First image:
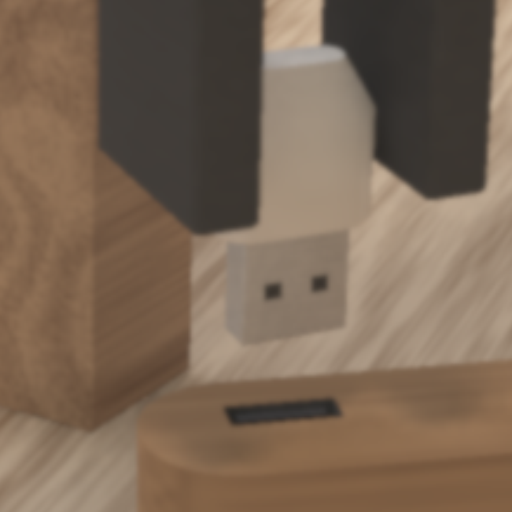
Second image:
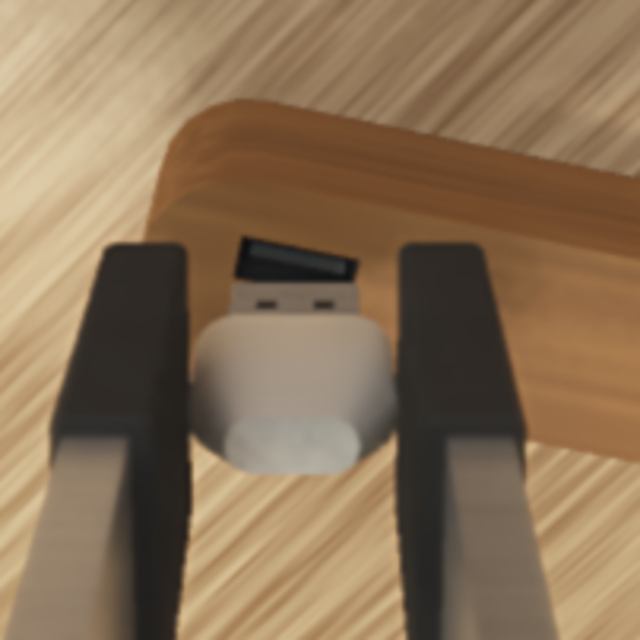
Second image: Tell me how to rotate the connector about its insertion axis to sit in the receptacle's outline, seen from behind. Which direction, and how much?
Clockwise, 12.2 degrees

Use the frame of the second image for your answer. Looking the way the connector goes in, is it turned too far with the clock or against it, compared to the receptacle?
Against it

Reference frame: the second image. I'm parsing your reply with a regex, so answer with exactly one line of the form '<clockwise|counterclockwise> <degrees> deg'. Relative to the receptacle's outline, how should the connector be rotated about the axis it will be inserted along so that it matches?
clockwise 12.2 deg
